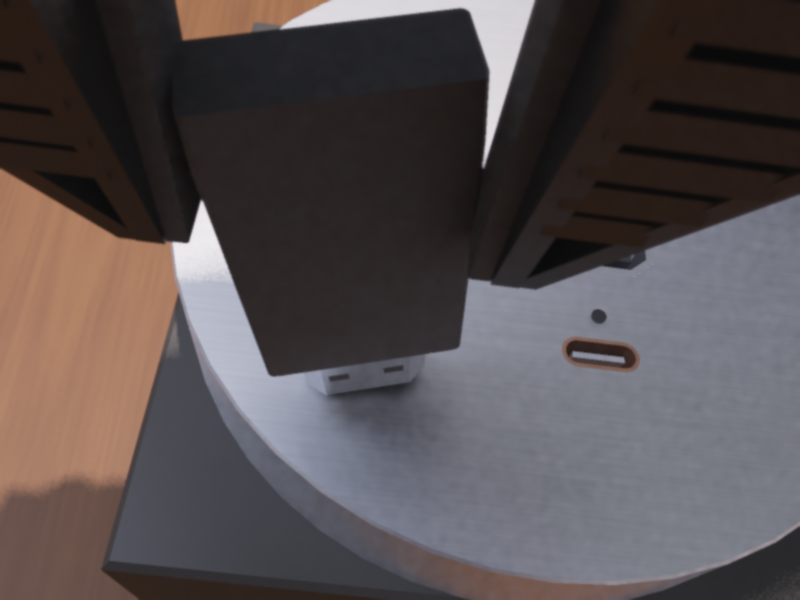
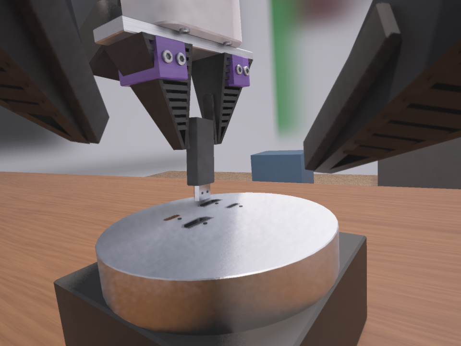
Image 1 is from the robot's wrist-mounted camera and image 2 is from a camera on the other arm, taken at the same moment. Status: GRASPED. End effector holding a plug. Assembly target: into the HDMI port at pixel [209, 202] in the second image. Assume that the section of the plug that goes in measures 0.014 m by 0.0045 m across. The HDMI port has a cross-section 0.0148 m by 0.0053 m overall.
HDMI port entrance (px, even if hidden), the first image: [380, 327]
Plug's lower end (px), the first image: [365, 372]
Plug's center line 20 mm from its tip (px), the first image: [354, 279]
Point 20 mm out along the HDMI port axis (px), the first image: [396, 232]
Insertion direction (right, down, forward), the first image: [-0.10, 0.51, 0.86]
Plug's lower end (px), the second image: [201, 199]
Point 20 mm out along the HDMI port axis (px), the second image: [205, 167]
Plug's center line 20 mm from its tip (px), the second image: [201, 164]
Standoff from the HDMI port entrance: 1.0 mm
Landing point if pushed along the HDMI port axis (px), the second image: [201, 201]
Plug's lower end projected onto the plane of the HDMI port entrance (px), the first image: [365, 375]

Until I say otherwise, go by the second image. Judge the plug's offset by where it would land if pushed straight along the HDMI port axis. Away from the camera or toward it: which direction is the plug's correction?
Toward the camera.

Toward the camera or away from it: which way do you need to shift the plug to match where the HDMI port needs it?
Toward

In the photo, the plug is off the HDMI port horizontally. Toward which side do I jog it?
The right side

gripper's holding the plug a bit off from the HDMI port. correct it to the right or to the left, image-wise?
to the right

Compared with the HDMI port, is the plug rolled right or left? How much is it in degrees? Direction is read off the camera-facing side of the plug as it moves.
Right, 14°

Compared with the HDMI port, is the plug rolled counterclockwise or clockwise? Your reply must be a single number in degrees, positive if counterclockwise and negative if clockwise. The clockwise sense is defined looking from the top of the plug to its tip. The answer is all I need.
+14

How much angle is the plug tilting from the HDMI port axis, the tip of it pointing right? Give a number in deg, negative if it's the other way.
-5

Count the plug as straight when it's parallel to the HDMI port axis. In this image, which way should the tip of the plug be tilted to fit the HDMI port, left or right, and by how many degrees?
Right, 5 degrees

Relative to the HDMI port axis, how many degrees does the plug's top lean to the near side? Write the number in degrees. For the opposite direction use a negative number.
-5

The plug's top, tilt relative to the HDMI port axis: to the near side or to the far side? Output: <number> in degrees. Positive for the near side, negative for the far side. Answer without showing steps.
-5
